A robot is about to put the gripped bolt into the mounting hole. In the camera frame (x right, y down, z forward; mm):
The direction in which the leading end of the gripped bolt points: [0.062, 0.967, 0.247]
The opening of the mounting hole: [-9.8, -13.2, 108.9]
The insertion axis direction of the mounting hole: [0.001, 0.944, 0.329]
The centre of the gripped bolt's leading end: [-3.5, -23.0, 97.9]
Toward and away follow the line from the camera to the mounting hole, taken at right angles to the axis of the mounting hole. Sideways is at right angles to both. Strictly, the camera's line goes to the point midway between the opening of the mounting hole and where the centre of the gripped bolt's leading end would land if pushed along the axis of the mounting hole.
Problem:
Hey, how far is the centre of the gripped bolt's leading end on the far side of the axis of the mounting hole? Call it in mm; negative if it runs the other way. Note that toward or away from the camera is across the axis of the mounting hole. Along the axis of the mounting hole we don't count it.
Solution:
-7.5
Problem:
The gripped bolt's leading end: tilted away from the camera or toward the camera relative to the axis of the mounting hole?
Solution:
toward
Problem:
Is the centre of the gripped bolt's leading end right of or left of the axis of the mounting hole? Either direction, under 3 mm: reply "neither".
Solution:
right
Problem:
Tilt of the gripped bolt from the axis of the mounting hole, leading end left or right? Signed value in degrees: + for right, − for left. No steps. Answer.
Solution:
3.2
